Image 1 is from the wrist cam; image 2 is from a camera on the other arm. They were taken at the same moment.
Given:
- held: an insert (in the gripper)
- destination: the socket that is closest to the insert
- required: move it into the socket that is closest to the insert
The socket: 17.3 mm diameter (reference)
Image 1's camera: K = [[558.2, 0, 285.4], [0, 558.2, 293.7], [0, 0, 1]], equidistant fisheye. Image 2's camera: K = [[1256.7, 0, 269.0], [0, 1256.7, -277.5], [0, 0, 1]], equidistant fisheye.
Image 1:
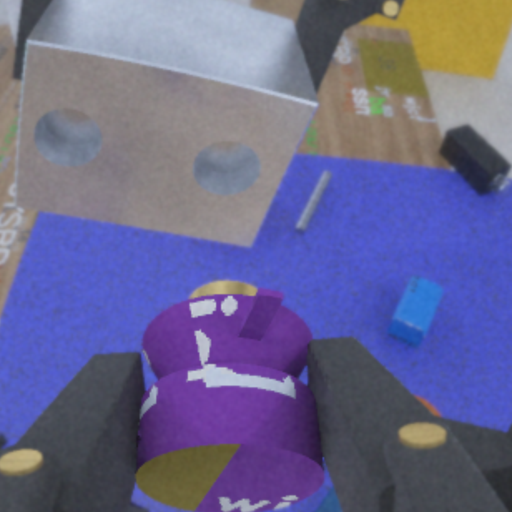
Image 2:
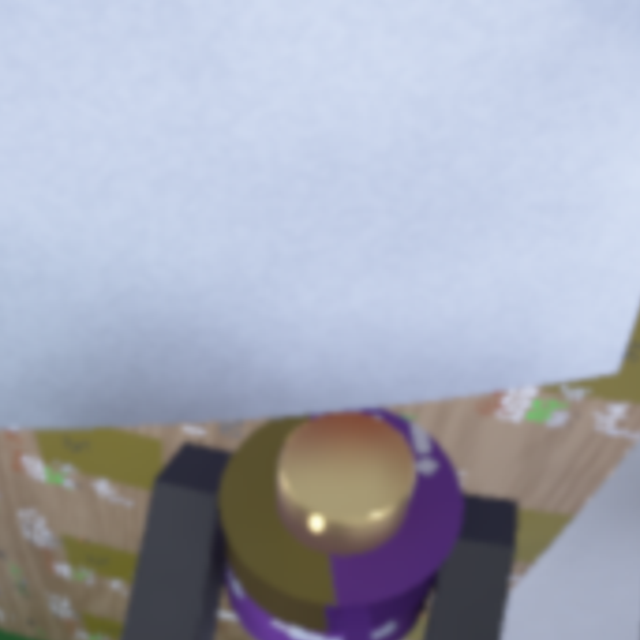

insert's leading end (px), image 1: (227,308)
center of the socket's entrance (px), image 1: (226,169)
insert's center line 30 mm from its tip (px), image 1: (229,456)
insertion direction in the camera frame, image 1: [-0.11, -0.77, 0.63]
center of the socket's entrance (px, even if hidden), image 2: (387,185)
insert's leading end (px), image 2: (348,463)
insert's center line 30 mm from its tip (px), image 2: (331,562)
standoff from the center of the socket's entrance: 48 mm
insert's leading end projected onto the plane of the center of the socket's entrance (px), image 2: (363,219)
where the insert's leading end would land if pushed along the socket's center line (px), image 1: (220,154)
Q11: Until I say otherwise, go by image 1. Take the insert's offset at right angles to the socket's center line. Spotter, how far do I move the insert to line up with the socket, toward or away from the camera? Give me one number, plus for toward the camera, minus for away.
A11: -5 mm
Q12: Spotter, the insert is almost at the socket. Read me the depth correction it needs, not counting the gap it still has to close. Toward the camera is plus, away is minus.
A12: -5 mm
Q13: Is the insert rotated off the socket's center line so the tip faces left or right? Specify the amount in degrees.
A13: right, 2°
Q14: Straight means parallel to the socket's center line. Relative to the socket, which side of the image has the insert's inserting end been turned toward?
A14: Right
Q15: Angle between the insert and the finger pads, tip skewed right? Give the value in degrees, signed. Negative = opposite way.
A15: +2
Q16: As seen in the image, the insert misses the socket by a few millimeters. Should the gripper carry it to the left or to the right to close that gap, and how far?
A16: To the right, 1 mm
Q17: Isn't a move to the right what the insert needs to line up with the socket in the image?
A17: Yes
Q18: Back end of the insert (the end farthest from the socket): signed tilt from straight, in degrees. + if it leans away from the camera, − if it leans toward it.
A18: -2°
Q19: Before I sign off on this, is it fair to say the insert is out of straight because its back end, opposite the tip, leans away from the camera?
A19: No
